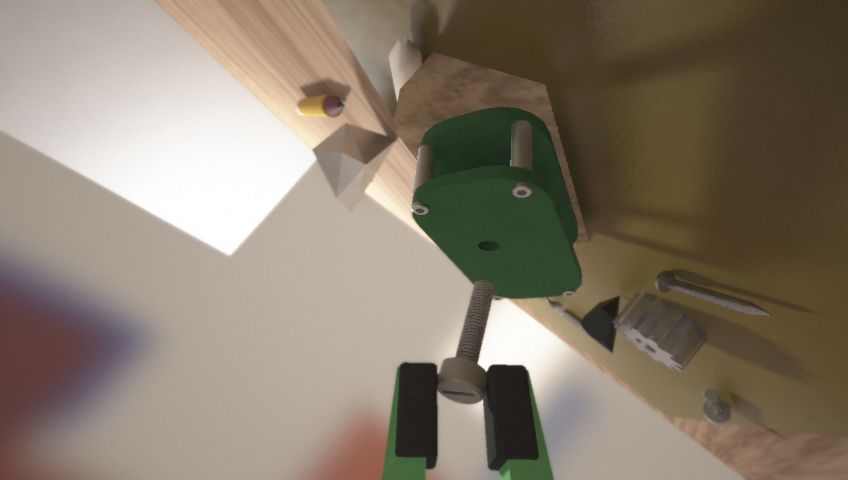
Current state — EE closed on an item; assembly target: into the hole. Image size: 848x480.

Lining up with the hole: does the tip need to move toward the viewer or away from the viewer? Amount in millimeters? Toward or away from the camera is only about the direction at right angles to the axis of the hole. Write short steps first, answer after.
Tip at (484, 286), hole at (488, 246)
Gap along the axis ≈ 12.5 mm
Pushed straight in, it lands at (485, 246)
Its miss has a component of 0.6 px away from the viewer
Scale that way ≈ 1.56 px/mm
Offset = 0.6 / 1.56 = 0.4 mm
=> Toward, 0.4 mm
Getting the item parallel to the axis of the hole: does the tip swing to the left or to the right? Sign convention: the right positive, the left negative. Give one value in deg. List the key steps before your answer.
Tip at (484, 286)
30 mm back along its center line: (460, 386)
If it were straight, that would be at (480, 400)
The difference has a component of 20.0 px to the left
At about 4.24 px/mm, that's 20.0 / 4.24 = 4.7 mm
Its back end leans asin(4.7 / 30) = 9° that way, so its tip points to the right
=> -9
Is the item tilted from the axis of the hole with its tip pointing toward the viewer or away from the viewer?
Away
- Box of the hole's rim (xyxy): [477, 241, 499, 250]
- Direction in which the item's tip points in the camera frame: [0.29, -0.69, 0.67]
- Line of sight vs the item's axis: 52 degrees
